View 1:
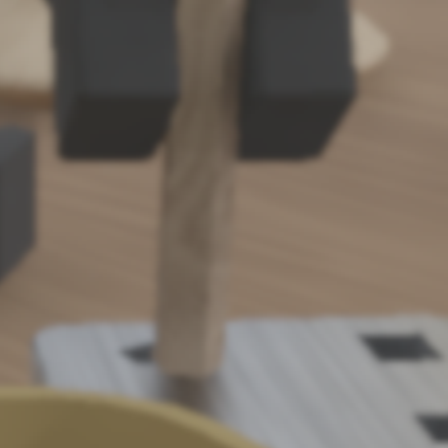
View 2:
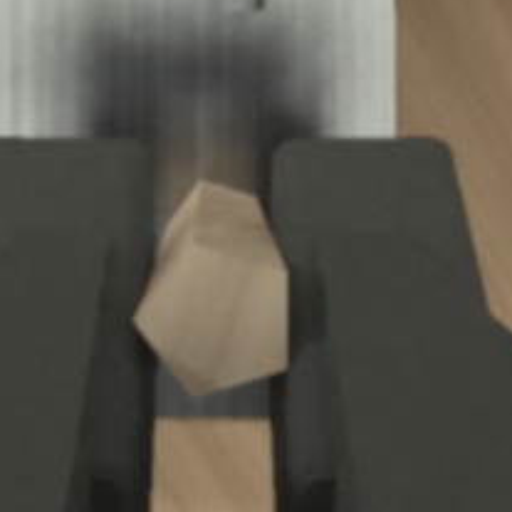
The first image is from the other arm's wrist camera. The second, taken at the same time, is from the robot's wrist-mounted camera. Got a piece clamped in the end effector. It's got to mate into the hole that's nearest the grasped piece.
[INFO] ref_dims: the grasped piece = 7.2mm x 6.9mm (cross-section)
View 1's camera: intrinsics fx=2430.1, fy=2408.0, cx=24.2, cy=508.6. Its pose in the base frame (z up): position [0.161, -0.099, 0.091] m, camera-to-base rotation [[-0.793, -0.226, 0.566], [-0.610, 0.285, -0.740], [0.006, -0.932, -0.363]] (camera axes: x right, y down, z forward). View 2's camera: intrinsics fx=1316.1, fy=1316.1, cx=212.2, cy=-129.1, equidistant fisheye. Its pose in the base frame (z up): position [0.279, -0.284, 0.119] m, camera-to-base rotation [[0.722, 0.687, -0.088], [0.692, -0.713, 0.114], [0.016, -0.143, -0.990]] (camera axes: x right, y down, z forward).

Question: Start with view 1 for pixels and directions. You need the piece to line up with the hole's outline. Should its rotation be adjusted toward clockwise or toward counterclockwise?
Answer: It should be adjusted toward counterclockwise.

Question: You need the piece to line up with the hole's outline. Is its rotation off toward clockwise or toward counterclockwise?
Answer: It's off toward clockwise.

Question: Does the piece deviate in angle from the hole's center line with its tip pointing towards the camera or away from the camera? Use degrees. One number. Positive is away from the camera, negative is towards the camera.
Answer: 1

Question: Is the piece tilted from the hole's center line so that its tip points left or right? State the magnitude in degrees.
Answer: 1 degree left

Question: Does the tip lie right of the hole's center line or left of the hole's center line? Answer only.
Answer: right

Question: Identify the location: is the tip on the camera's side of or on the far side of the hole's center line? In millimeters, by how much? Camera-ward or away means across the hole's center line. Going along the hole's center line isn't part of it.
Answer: 4 mm to the camera's side

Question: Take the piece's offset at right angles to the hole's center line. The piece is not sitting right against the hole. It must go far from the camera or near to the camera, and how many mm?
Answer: Far from the camera, by 4 mm.
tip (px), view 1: (186, 365)
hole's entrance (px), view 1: (159, 354)
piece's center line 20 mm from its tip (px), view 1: (196, 171)
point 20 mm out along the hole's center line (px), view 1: (164, 162)
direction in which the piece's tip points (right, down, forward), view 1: [-0.02, 0.92, 0.38]
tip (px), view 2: (216, 226)
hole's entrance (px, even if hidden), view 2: (241, 284)
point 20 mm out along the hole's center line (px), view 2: (253, 337)
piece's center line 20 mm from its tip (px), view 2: (216, 258)
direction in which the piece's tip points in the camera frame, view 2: [0.00, 0.17, 0.99]
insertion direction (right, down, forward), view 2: [-0.02, 0.14, 0.99]
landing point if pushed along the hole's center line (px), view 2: (215, 225)
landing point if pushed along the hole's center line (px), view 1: (186, 367)
